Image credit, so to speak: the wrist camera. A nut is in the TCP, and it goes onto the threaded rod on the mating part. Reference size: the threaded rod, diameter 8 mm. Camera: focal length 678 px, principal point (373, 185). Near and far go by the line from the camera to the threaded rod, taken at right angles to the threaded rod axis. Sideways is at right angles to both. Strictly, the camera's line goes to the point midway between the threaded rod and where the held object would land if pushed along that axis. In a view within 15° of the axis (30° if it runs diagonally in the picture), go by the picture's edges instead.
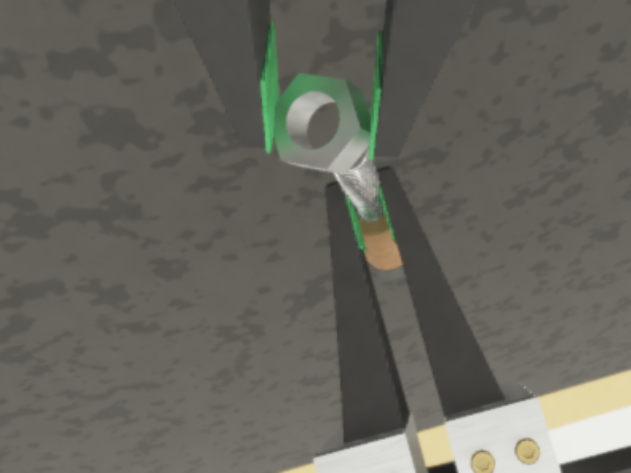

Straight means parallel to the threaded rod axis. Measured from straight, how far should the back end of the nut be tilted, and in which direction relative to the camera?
8°, away from the camera

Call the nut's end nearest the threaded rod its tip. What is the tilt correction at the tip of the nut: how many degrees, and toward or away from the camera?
8° toward the camera

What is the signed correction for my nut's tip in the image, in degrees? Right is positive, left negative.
-17°

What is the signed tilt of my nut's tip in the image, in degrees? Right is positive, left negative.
17°

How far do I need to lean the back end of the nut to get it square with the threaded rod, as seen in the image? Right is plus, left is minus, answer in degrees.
17°

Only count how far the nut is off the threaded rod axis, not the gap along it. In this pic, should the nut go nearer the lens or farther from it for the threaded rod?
Farther
